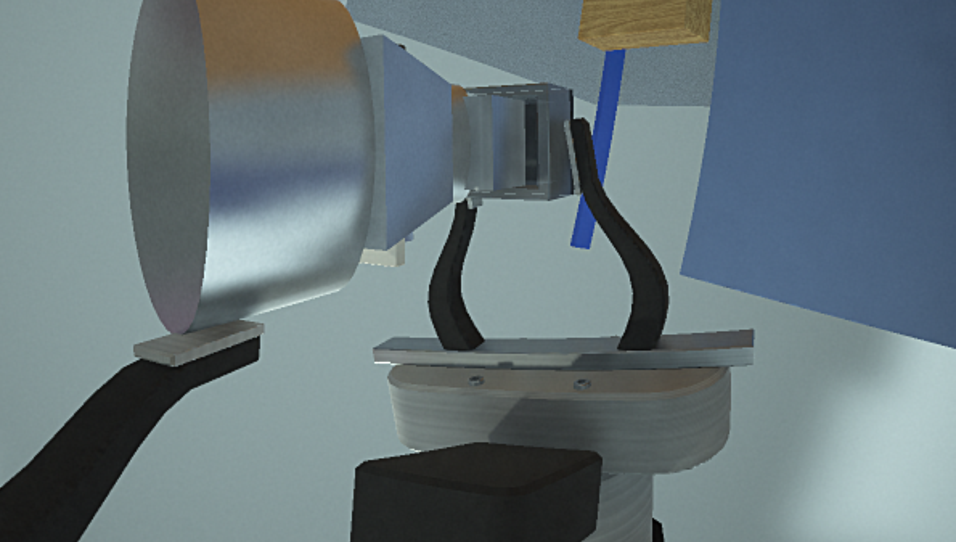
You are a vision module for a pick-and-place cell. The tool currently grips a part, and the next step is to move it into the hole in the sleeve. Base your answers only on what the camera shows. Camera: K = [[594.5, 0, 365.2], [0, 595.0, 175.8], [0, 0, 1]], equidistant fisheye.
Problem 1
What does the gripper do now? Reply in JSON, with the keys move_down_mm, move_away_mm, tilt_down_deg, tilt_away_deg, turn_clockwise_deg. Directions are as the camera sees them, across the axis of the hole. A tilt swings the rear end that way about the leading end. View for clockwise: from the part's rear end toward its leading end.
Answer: {"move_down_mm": -0.3, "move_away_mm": -0.2, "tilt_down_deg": 0, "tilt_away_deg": 0, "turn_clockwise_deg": 0}
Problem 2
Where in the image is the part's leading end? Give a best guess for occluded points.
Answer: (489, 143)
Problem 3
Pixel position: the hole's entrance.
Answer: (496, 142)
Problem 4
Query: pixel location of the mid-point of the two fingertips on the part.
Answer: (247, 147)
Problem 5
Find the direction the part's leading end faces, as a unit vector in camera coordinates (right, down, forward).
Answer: [0.61, -0.05, 0.79]
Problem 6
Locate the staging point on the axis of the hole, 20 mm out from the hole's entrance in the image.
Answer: (462, 142)
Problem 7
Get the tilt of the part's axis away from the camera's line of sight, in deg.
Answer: 25
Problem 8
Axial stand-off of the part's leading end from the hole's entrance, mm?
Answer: 4.2 mm
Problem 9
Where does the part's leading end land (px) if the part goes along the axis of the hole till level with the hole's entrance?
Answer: (495, 143)
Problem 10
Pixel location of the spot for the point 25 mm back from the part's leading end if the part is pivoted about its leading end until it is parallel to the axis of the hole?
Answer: (443, 143)
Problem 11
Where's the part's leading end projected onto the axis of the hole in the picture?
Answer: (489, 142)
